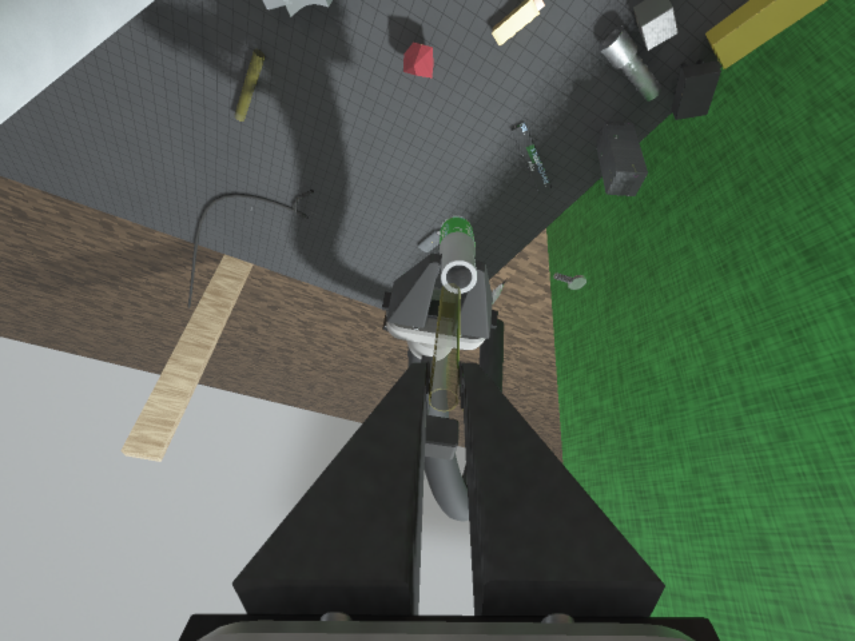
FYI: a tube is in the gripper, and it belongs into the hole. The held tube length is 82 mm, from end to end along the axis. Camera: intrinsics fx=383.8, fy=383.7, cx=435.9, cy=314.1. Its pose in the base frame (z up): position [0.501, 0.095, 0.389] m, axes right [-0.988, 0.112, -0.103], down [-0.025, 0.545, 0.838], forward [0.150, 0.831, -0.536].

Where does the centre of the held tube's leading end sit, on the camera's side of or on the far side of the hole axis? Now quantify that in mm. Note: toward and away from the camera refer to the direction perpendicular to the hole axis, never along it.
3 mm to the far side

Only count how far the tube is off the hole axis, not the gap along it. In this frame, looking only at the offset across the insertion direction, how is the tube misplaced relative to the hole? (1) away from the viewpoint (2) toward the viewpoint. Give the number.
1

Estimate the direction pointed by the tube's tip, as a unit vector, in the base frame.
[0.08, 0.47, -0.88]
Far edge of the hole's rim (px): (459, 289)
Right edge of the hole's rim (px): (472, 276)
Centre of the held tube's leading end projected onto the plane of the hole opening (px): (450, 283)

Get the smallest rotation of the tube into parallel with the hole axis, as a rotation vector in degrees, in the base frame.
[0, -2, -1]
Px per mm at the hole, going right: 1.9

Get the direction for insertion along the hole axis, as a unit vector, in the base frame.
[0.12, 0.47, -0.88]
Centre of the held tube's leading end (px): (450, 291)

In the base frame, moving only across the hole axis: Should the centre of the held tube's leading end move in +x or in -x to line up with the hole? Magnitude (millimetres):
5 mm -x

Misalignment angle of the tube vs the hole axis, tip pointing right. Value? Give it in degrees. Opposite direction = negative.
+2

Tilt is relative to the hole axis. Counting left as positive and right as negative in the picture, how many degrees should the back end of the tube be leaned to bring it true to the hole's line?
-2°

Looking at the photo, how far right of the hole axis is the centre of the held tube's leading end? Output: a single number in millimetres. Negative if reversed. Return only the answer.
-5
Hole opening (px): (459, 277)
